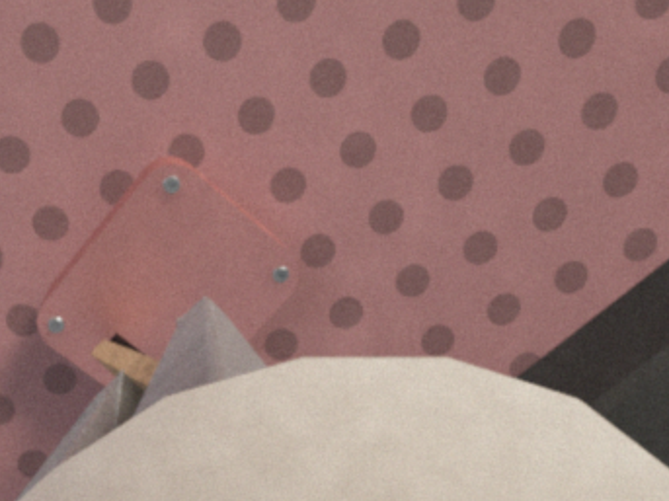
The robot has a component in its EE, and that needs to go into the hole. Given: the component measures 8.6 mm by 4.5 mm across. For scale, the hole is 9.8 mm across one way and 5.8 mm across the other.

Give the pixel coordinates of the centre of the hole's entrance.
(124, 352)
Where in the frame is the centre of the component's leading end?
(110, 358)
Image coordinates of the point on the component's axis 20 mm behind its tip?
(129, 368)
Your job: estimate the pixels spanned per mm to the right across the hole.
4.1
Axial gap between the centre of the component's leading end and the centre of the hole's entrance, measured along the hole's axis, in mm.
8.7 mm
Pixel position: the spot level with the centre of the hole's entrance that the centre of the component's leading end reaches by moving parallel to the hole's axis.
(111, 345)
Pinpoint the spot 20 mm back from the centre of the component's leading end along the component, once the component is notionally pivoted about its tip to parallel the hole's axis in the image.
(107, 395)
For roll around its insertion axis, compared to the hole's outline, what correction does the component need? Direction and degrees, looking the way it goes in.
Counterclockwise 5.8°
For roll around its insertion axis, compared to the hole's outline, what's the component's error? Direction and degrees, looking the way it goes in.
Clockwise 5.8°
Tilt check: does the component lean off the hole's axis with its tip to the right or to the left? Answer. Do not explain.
left
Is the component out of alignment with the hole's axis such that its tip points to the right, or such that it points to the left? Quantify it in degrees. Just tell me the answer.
left, 12.0°
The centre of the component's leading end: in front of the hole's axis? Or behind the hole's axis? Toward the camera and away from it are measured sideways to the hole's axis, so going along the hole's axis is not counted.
in front
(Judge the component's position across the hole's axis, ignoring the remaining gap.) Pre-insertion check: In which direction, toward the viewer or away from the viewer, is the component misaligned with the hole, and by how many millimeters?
Toward the viewer, 1.8 mm
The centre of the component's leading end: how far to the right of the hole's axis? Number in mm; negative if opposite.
-3.3
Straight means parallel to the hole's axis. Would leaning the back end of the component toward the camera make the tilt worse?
Yes
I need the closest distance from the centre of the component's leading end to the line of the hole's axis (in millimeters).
3.8 mm
